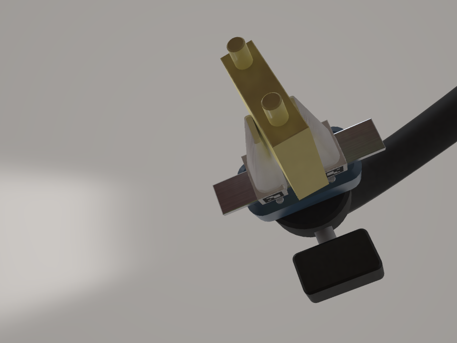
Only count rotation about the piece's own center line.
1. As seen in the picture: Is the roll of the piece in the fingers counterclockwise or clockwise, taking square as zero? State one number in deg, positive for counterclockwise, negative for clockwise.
7
